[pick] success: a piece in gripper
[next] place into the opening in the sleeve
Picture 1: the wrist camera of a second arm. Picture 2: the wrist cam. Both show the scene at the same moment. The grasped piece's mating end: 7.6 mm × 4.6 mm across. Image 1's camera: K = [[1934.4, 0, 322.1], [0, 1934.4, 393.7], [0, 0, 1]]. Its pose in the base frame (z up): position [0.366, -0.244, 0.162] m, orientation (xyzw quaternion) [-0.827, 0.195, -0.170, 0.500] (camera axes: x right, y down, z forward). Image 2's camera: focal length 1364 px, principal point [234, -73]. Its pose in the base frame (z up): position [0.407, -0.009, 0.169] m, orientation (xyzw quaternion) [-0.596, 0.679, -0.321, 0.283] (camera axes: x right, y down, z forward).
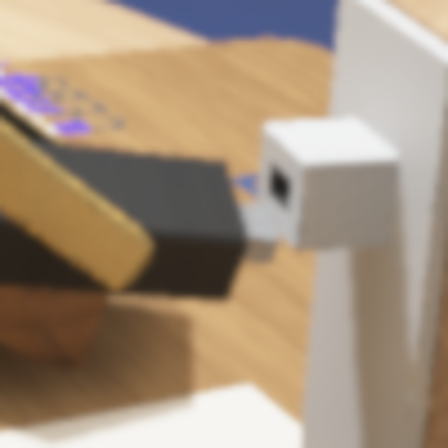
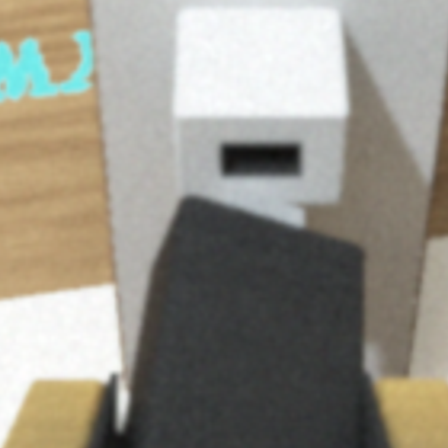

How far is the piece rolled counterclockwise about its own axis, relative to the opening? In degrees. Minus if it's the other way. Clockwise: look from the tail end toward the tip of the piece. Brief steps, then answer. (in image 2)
Across its tip, its midline runs from [225, 202] to [296, 224]
Matched to the opening, that would run from [223, 210] to [299, 215]
So it's rolled about 18° clockwise
=> -18

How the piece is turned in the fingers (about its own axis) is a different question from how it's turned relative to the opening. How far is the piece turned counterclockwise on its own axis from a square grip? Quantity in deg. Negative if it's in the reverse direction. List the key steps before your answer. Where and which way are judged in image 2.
Across its tip, its midline runs from [225, 202] to [296, 224]
Square in the fingers, that would run from [223, 210] to [299, 215]
So it's rolled about 19° clockwise
=> -19

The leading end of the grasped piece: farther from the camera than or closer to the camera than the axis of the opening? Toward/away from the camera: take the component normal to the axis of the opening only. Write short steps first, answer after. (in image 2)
Image 2: tip at [261, 213], opening at [261, 159]
Image 1: tip at [271, 235], opening at [279, 187]
Let g be the gap along the axis, d the offset away from image 2's camera, and s the offset to the right in image 2
s ≈ -0.1 mm
In image 2 it looks 5.3 mm out along the axis: 0.75 g + 0.66 d = 5.3
In image 1 it looks 6.6 mm across the axis (down is positive): 0.94 d + 0.35 s = 6.6
Solving: g = 0.9 mm, d = 7.1 mm
=> Farther

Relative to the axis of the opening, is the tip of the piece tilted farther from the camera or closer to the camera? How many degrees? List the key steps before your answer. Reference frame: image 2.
If it were straight, the piece would be seen about 51° from end-on
It's seen about 44° from end-on
Its tail end leans 51 - 44 = 7° closer to the camera, so its tip points farther from the camera
=> 7° farther

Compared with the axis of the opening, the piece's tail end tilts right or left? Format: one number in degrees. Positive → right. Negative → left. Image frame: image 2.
-5

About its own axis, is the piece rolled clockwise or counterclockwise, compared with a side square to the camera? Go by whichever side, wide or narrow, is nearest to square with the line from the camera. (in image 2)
Clockwise
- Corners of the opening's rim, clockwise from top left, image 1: [271, 160], [291, 180], [288, 214], [268, 193]
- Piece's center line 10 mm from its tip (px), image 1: [203, 229]
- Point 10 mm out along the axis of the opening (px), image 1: [212, 191]
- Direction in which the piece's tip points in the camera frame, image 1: [0.93, 0.05, 0.36]
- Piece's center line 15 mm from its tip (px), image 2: [249, 329]
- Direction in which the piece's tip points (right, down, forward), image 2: [0.09, -0.53, 0.84]
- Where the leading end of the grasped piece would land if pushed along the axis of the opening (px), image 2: [261, 207]
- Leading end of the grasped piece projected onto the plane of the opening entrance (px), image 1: [276, 234]
